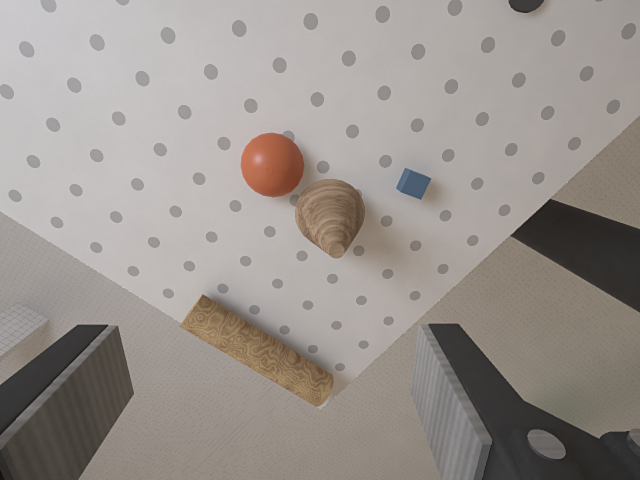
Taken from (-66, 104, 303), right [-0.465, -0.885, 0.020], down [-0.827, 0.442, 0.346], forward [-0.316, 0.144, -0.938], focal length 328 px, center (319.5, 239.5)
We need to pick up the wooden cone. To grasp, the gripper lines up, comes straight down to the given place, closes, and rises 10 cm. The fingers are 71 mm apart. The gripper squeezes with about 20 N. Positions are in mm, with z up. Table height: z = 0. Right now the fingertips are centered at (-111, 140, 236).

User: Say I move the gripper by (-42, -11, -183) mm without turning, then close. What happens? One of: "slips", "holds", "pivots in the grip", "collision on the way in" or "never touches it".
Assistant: holds

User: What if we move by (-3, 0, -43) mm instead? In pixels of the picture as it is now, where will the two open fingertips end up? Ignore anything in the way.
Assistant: (193, 286) and (384, 286)
